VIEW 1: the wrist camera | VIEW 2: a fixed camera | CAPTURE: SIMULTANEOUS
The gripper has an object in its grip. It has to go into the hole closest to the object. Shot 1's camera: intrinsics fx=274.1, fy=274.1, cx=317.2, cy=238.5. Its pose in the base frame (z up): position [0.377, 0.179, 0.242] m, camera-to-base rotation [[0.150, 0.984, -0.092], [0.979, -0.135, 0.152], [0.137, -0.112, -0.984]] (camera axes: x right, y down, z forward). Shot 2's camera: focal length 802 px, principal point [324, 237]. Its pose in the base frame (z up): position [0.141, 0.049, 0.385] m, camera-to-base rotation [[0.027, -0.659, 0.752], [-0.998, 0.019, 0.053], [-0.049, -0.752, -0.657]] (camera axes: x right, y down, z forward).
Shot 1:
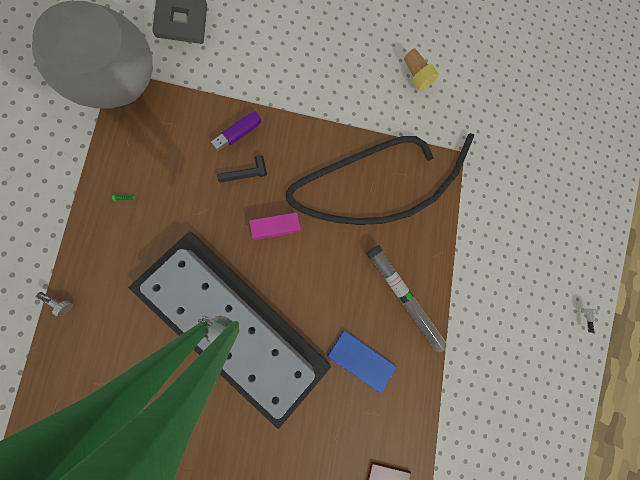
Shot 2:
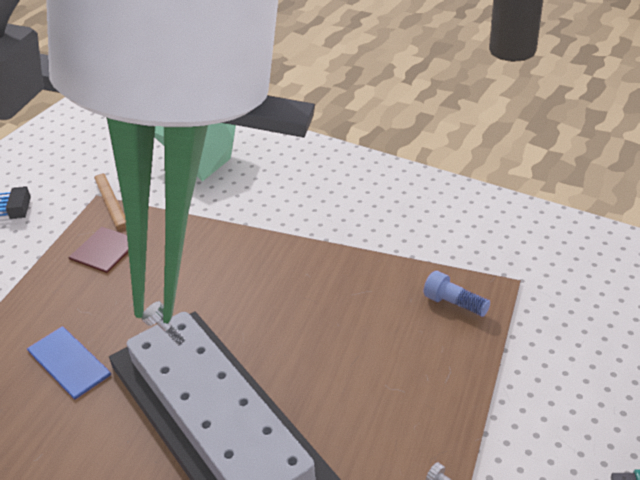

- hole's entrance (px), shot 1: [228, 308]
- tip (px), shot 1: [203, 320]
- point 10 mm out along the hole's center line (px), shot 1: [225, 310]
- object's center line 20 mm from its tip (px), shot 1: [219, 330]
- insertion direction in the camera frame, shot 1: [-0.14, 0.11, 0.98]
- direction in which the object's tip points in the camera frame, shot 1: [-0.66, 0.01, 0.75]
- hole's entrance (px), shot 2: [206, 424]
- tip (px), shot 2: [181, 342]
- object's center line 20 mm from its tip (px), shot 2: [154, 314]
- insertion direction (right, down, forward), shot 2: [0.05, 0.75, 0.66]
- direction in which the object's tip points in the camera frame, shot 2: [0.57, 0.71, 0.40]
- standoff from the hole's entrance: 70.4 mm
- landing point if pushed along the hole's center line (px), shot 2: [203, 429]
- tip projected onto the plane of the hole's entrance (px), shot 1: [229, 303]
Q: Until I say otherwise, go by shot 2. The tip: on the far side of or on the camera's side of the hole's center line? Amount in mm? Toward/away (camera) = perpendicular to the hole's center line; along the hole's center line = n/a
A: camera's side, 3.0 mm
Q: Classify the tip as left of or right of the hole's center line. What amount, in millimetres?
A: left, 1.9 mm
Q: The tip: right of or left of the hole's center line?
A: left
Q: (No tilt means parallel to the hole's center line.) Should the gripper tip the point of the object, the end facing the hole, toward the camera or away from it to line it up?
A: Away from it
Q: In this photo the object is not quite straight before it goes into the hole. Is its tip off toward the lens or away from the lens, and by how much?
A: Toward the lens, 21°
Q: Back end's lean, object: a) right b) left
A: b
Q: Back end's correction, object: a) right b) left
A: a
